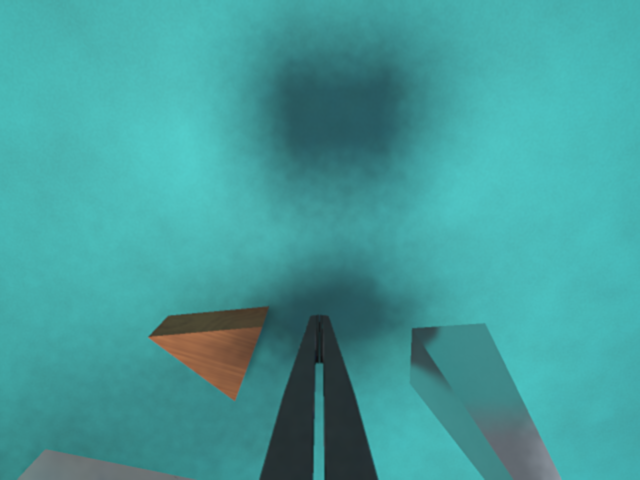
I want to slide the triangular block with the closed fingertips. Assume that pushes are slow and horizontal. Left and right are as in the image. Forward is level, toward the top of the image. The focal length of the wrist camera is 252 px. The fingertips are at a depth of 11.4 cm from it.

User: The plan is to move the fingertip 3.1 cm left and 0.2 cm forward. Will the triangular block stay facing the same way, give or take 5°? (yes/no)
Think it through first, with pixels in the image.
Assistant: The push goes from [319, 318] to [249, 314].
In the image, it goes mostly left.
The center of mass is at [221, 344]. Projected to the push's height, it's at [224, 339].
The push's line passes above the center of mass.
Pushing left, above the center of mass, turns it counterclockwise.
Answer: no

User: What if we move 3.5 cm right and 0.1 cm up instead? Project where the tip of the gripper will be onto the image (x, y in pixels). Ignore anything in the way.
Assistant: [398, 319]

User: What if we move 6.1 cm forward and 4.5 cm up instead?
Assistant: [318, 200]

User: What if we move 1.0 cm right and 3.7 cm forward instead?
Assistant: [343, 239]
